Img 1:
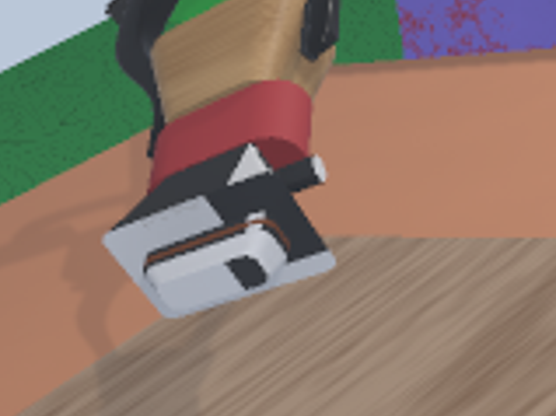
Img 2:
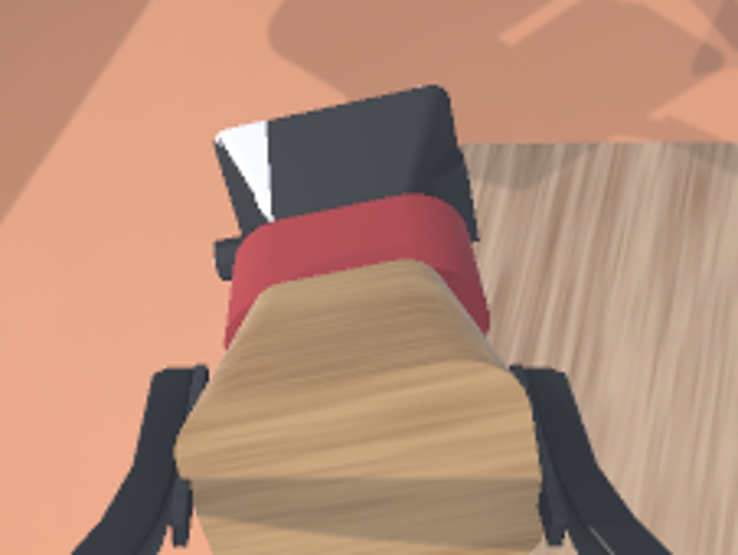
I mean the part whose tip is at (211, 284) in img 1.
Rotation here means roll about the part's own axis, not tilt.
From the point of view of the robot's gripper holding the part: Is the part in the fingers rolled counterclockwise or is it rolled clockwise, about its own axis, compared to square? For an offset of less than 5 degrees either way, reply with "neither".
Counterclockwise
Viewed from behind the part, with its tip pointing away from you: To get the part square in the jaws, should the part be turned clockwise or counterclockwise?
Clockwise
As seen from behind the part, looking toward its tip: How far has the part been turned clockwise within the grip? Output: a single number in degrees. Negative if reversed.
-13
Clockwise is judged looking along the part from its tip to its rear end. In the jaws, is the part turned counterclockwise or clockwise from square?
Clockwise
